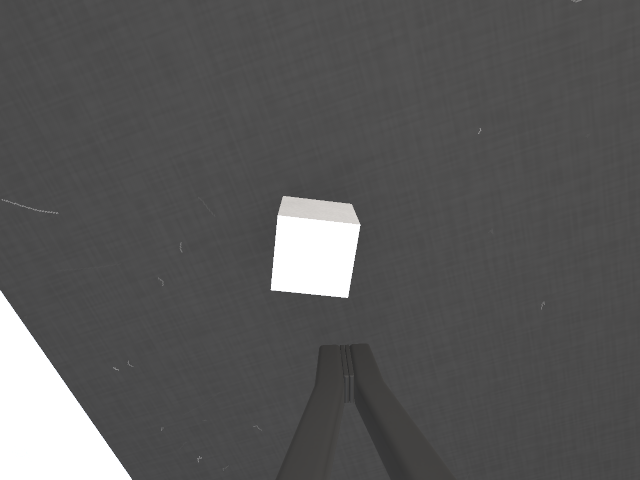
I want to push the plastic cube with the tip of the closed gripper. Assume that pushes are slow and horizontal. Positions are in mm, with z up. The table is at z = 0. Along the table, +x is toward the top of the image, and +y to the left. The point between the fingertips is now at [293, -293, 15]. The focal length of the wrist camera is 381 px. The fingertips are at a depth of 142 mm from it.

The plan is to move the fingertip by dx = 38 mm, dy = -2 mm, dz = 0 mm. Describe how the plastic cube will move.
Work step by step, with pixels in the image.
The push goes from [344, 357] to [352, 262].
In the image, it goes mostly up.
The center of mass is at [313, 244].
The push's line passes right of the center of mass.
Pushing up, right of the center of mass, turns it counterclockwise.
Answer: It slides, and turns counterclockwise by about 25° (seen from above).
